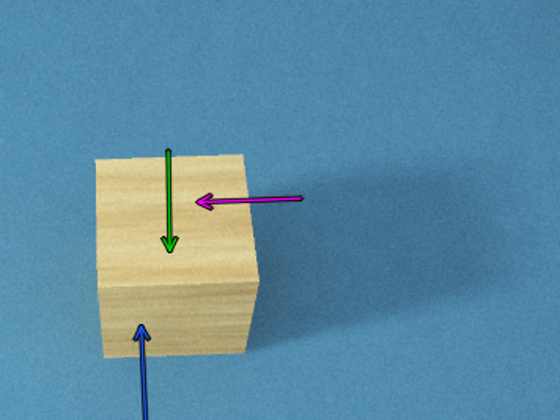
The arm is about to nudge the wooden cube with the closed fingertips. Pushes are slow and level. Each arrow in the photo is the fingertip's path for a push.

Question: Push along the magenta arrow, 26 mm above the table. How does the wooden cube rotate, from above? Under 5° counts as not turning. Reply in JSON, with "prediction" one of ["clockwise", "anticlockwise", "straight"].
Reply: {"prediction": "anticlockwise"}

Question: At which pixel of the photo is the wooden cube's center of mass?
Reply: (171, 258)

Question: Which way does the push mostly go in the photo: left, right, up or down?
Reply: left

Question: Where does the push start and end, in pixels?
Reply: From (300, 198) to (198, 202)
